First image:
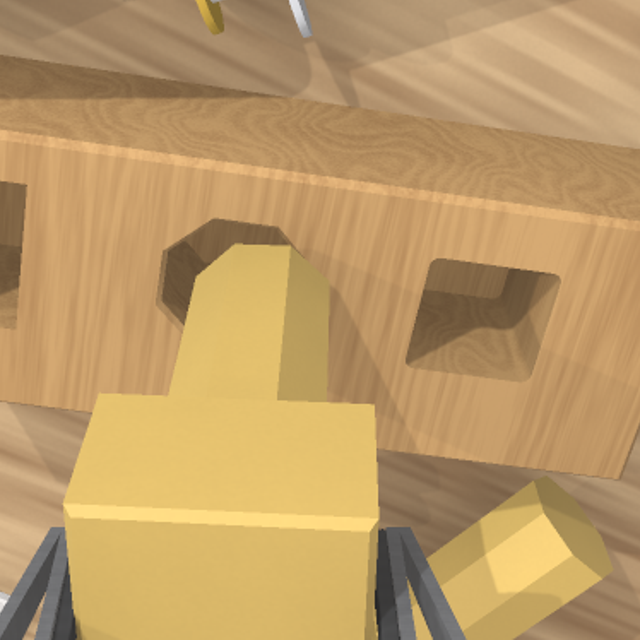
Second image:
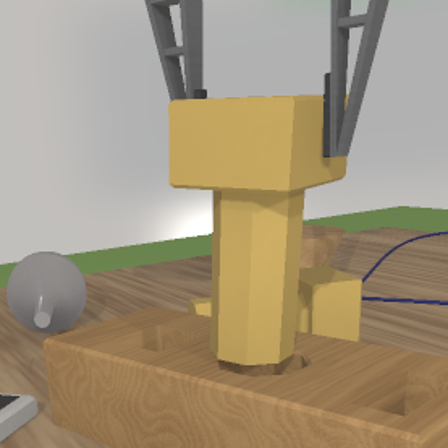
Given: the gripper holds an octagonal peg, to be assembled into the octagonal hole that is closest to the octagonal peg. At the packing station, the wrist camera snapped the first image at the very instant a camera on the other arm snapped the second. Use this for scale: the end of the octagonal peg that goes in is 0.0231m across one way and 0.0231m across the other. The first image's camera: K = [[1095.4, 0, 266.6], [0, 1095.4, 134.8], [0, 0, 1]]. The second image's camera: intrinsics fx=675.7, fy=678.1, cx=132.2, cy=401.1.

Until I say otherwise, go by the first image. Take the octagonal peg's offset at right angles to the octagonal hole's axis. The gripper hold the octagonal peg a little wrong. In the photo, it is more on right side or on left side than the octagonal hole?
Right side
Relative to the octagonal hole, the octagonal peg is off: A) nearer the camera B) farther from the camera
B
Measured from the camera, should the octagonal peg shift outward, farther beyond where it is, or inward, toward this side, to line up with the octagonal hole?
Inward
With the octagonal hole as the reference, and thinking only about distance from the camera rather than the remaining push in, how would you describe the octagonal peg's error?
Further from the camera than the target
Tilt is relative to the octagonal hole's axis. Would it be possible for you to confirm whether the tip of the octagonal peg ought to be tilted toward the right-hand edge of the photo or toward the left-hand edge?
It ought to be tilted toward the left-hand edge.
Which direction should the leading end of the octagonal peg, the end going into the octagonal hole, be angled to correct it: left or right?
left
